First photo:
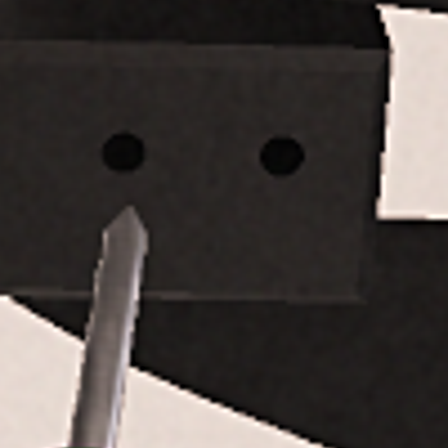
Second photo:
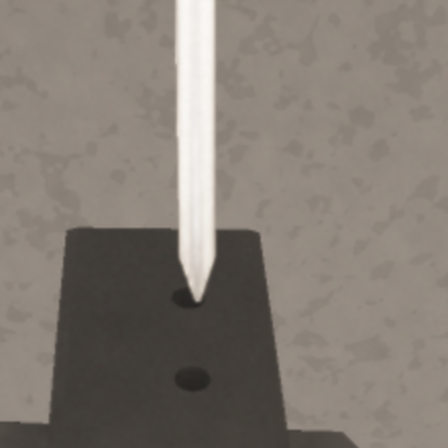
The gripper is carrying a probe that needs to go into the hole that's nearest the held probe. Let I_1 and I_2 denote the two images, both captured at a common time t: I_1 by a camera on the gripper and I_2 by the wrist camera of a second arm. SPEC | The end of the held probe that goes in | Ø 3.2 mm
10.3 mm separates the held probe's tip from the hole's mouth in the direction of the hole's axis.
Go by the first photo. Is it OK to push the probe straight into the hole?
No. Swing the probe's tail end 6° to the right, pivoting on its tip. Then guide it straight in.
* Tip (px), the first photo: (129,207)
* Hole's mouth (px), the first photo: (123,153)
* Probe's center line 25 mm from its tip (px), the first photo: (102,381)
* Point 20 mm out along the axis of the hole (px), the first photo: (132,267)
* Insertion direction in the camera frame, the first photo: [-0.03, -0.48, 0.88]
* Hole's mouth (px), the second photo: (192,378)
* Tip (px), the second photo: (197,299)
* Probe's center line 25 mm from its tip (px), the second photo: (195,47)
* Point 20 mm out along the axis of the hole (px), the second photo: (200,213)
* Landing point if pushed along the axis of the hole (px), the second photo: (193,379)
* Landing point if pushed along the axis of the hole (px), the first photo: (125,152)

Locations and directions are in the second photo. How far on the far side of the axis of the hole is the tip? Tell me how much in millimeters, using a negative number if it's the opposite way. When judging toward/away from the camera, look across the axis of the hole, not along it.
-0.1
